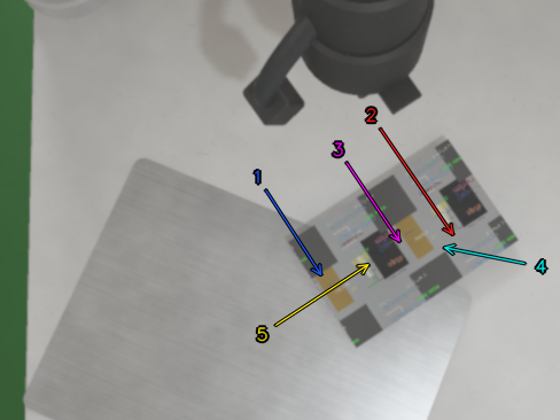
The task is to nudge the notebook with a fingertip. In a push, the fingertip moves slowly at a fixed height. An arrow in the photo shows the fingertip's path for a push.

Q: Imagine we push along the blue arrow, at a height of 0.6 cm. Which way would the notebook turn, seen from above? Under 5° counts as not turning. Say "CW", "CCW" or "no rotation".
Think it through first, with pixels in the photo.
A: The push goes from [265, 190] to [320, 274].
In the photo, it goes mostly down.
The center of mass is at [402, 242].
The push's line passes left of the center of mass.
Pushing down, left of the center of mass, turns it counterclockwise.
Answer: CCW
